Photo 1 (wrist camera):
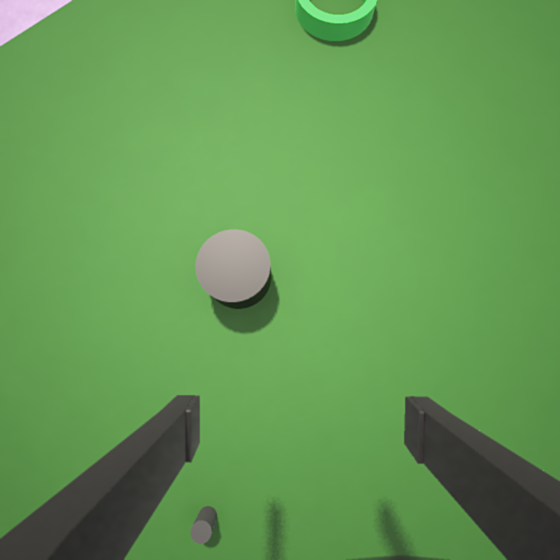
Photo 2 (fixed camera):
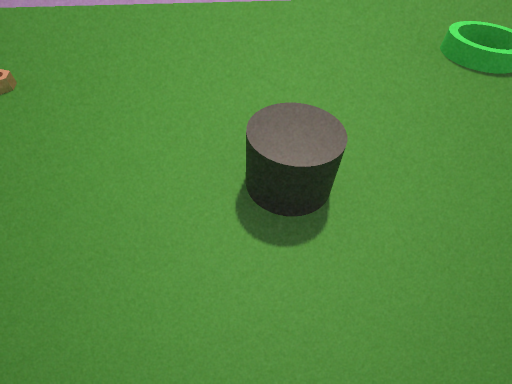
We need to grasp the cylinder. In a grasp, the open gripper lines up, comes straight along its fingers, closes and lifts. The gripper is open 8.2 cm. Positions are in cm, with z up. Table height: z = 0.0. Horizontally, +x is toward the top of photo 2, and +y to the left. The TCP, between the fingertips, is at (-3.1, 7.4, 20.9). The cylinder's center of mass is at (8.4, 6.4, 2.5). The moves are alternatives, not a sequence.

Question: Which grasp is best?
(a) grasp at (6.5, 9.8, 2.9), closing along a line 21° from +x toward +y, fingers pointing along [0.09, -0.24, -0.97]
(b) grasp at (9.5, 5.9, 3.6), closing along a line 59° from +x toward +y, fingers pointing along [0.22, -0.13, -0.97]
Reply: (b)

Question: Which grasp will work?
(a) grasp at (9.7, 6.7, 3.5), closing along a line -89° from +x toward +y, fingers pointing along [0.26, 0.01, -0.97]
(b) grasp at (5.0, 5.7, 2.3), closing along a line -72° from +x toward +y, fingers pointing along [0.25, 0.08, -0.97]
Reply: (a)

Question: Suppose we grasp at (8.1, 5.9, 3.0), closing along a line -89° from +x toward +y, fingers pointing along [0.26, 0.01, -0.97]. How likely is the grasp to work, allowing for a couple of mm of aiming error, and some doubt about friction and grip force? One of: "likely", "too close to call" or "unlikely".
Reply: likely

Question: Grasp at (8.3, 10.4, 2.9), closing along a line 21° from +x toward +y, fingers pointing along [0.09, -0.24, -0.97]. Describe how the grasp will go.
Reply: A finger catches its edge, and pushes it aside.

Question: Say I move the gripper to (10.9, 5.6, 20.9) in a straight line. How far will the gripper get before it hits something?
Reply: All the way

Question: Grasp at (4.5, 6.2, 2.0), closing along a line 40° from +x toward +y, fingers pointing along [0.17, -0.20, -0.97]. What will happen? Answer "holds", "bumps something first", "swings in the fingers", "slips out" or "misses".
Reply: bumps something first

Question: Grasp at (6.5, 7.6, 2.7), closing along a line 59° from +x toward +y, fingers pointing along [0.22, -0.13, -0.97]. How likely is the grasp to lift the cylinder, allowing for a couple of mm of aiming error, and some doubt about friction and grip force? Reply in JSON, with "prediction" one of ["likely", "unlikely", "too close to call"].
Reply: {"prediction": "too close to call"}

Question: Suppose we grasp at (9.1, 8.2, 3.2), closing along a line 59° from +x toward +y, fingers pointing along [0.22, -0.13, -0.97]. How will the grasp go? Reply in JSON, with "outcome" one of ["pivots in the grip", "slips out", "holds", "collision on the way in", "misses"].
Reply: {"outcome": "collision on the way in"}

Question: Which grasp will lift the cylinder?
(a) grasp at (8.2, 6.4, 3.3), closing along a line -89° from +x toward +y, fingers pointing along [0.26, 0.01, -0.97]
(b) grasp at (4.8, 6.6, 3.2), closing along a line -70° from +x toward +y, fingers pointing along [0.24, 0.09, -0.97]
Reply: (a)

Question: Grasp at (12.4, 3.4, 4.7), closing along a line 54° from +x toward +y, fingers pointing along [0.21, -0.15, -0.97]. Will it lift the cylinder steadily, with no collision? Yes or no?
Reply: No

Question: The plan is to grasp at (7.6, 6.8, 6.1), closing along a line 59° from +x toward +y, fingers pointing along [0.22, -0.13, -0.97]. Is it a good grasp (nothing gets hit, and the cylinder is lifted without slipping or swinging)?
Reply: No
